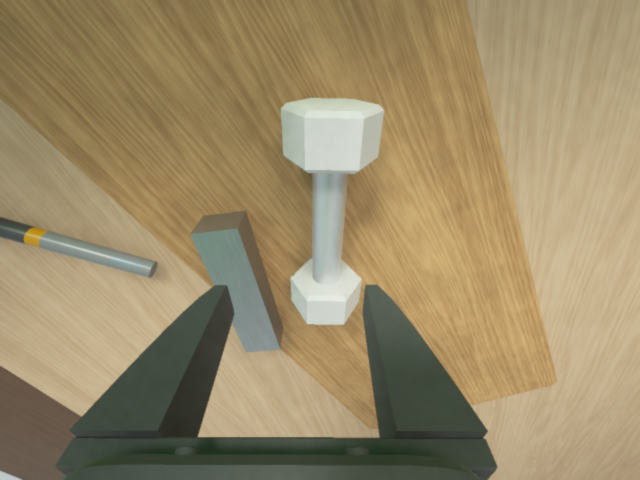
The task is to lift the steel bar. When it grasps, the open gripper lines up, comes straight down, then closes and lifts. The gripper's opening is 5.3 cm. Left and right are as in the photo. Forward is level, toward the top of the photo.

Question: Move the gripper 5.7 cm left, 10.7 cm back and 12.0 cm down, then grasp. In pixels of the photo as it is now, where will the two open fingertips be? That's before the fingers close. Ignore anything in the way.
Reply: (225, 286) and (279, 285)

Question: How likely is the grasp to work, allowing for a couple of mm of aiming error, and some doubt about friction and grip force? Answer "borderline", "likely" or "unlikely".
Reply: borderline

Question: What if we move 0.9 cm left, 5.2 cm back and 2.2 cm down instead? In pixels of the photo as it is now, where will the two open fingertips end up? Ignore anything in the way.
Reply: (242, 335) and (335, 335)

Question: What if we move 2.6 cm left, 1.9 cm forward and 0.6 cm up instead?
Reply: (140, 272) and (294, 271)

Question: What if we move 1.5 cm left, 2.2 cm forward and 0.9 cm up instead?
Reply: (167, 271) and (328, 270)

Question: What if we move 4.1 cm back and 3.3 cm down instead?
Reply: (259, 308) and (350, 307)
